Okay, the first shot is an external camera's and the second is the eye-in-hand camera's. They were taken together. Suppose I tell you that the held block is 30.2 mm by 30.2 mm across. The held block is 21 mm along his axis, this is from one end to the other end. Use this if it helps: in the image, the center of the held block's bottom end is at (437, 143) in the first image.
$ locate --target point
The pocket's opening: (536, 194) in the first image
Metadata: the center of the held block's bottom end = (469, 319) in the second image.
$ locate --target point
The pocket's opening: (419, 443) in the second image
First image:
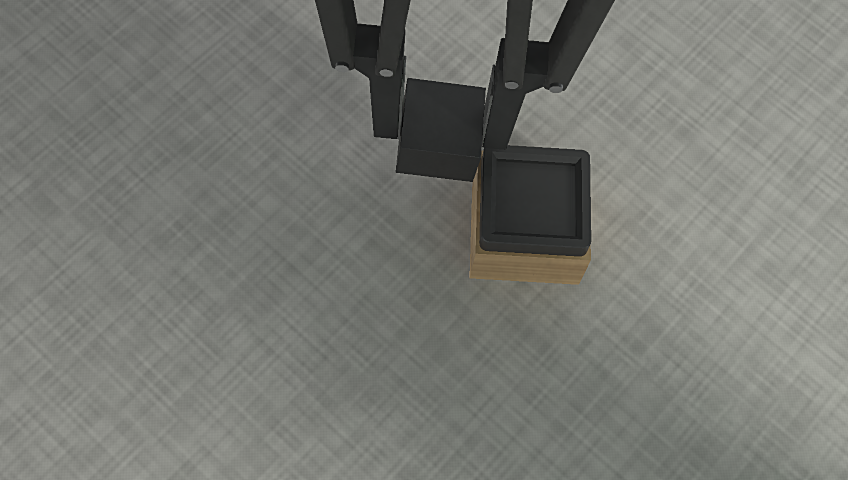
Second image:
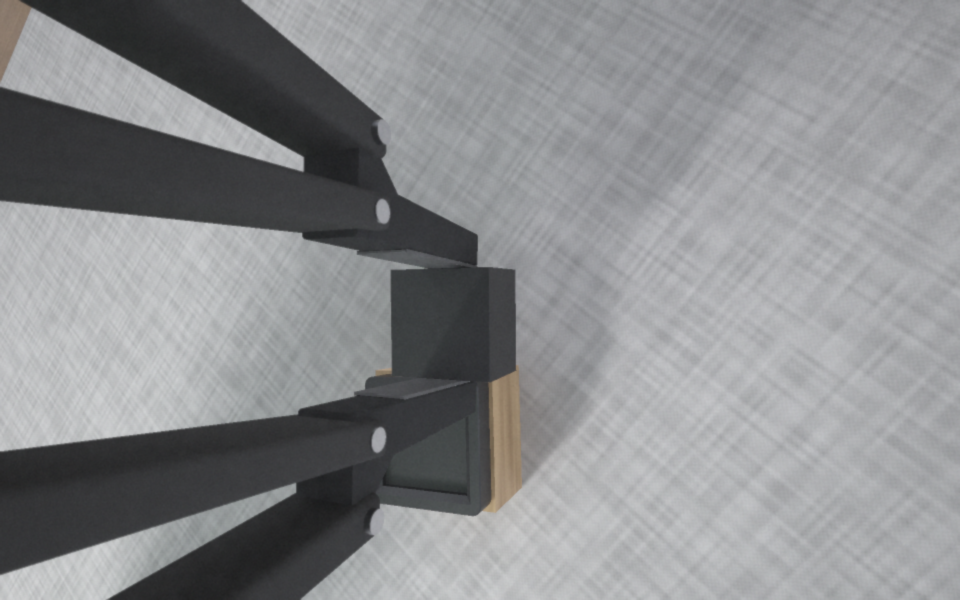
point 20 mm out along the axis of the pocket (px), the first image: (544, 172)
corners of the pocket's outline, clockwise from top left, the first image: (497, 156), (576, 161), (577, 234), (495, 229)
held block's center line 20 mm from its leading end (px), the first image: (443, 118)
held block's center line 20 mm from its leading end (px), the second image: (440, 323)
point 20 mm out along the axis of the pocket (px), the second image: (384, 458)
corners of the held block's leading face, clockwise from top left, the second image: (426, 271), (515, 269), (516, 370), (427, 365)
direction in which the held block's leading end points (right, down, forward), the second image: [0.39, -0.03, 0.92]
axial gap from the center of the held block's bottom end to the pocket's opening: 1.0 mm
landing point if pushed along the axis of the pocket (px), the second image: (471, 319)
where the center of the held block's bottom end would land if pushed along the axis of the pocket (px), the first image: (437, 144)
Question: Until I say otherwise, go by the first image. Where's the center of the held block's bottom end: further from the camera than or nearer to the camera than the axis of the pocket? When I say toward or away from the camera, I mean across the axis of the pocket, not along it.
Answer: further
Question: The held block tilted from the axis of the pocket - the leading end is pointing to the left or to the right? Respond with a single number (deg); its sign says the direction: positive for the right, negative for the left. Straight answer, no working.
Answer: -3.2
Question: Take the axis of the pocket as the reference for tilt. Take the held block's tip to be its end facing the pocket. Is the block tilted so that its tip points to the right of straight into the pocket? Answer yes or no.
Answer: no
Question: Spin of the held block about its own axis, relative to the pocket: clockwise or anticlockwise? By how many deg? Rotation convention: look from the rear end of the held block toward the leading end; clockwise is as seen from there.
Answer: clockwise, 2.3°
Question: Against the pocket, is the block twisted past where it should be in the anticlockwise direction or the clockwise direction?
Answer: clockwise
